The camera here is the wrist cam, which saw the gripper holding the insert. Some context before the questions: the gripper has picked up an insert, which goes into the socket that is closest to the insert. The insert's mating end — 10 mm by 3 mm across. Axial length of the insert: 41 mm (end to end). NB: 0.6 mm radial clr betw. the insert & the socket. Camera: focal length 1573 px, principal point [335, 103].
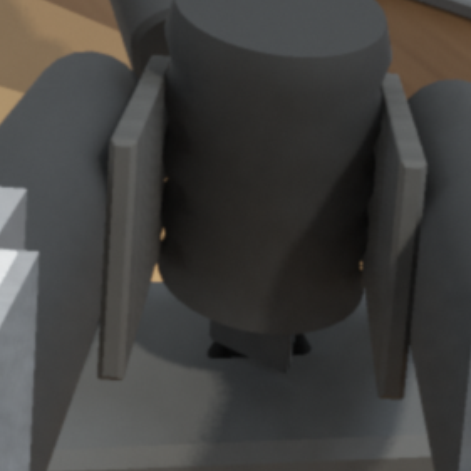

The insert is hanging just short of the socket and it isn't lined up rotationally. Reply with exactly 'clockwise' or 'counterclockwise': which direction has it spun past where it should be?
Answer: clockwise
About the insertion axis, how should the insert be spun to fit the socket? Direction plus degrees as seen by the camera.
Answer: CCW 30°
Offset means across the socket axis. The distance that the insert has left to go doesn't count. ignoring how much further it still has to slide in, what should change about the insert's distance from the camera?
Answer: make it farther
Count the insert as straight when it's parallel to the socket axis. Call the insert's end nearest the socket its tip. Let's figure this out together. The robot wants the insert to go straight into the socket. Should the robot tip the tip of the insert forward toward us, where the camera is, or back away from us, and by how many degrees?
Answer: Back away from us, 3 degrees.
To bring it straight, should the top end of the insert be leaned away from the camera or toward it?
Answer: Lean it 3 degrees toward the camera.
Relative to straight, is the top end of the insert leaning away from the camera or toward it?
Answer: It leans 3 degrees away from the camera.
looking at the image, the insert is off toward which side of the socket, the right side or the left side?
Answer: the left side
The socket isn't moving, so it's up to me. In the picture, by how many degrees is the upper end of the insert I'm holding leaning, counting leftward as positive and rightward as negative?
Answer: -9°
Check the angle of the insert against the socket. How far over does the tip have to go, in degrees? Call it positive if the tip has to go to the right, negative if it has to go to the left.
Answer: +9°
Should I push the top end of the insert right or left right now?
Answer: Left
